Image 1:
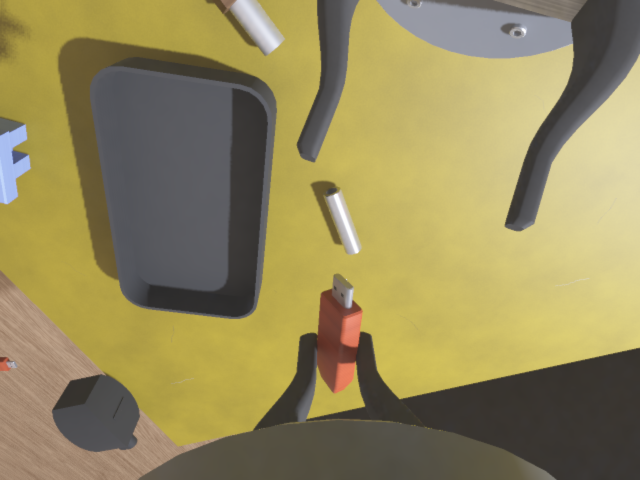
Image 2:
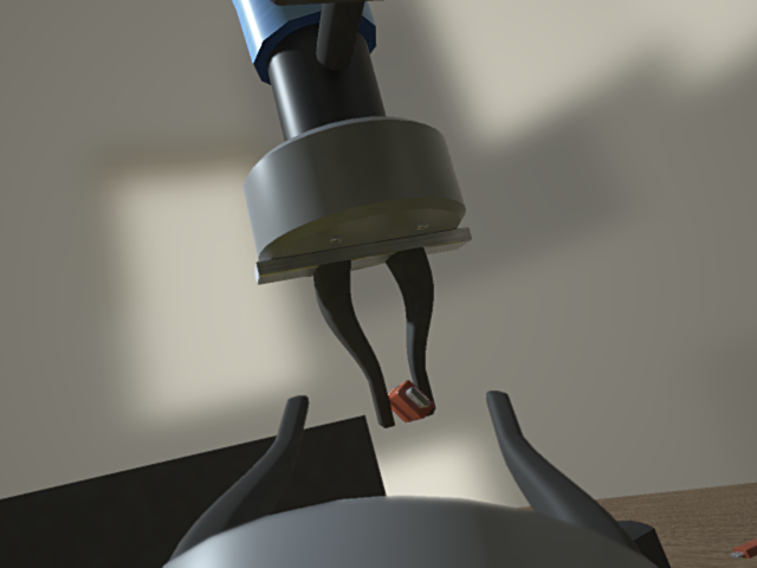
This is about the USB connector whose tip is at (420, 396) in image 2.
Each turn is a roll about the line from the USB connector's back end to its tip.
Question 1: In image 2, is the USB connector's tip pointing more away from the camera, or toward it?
Toward
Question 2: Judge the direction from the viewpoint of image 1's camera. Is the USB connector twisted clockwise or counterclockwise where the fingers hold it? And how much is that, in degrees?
Counterclockwise, 31°
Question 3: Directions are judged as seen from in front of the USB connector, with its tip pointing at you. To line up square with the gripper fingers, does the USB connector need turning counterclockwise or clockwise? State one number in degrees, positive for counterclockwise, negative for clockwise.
-31
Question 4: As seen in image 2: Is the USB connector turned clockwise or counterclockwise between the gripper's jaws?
Counterclockwise
